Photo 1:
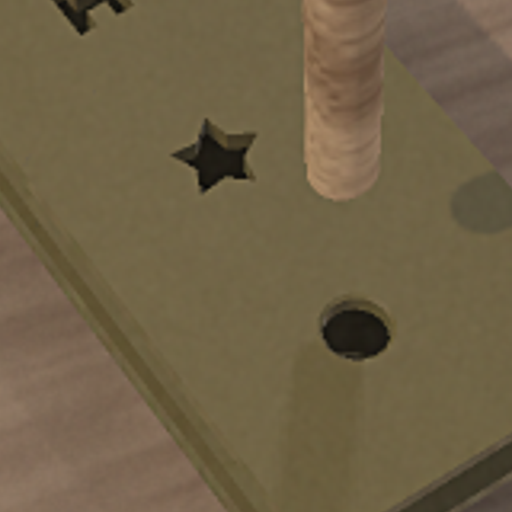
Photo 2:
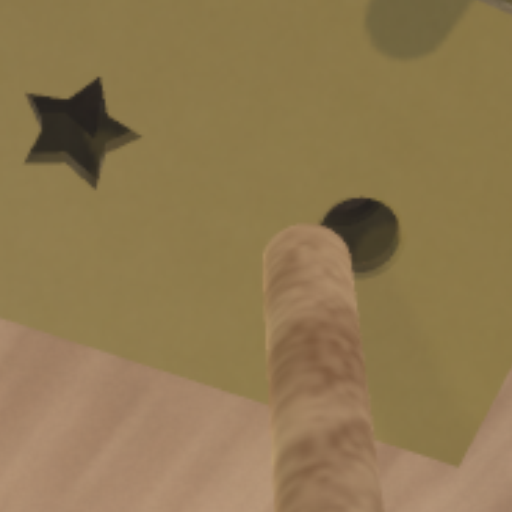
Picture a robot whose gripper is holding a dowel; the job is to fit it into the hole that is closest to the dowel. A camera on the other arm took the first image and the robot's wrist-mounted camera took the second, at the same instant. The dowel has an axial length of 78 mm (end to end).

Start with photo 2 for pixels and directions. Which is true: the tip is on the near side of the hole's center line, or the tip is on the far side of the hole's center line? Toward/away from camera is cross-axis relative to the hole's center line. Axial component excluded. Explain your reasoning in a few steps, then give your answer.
Photo 2: tip at (306, 263), hole at (360, 237)
Photo 1: tip at (342, 169), hole at (357, 326)
Let g be the gap along the axis, d the offset away from photo 2's camera, and s the offset to the right in photo 2
s ≈ -6.5 mm
In photo 2 it looks 0.9 mm out along the axis: 0.42 g + 0.91 d + 0.03 s = 0.9
In photo 1 it looks 19.2 mm out along the axis: 0.52 g - 0.85 d - 0.11 s = 19.2
Solving: g = 21.4 mm, d = -8.7 mm
Answer: near side

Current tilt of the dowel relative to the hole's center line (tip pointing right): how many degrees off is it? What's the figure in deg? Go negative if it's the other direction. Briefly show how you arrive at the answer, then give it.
Tip at (306, 263)
30 mm back along its center line: (320, 414)
If it were straight, that would be at (341, 400)
The difference has a component of 24.1 px left
At about 11.0 px/mm, that's 24.1 / 11.0 = 2.2 mm
Its tail end leans asin(2.2 / 30) = 4° that way, so its tip points right
Answer: +4

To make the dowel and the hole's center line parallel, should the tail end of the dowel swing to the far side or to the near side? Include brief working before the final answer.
If it were straight, the dowel would be seen about 25° from end-on
It's seen about 27° from end-on
Its tail end leans 27 - 25 = 2° to the far side, so its tip points to the near side
Answer: near side
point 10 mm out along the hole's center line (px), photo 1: (364, 287)
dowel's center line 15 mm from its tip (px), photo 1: (343, 93)
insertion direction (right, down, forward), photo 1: [0.06, 0.34, 0.94]
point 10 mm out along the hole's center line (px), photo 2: (372, 273)
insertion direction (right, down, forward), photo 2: [-0.20, -0.51, 0.84]
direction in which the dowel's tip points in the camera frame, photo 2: [-0.14, -0.55, 0.82]
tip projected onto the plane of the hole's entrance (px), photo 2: (287, 185)
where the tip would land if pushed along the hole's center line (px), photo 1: (329, 262)
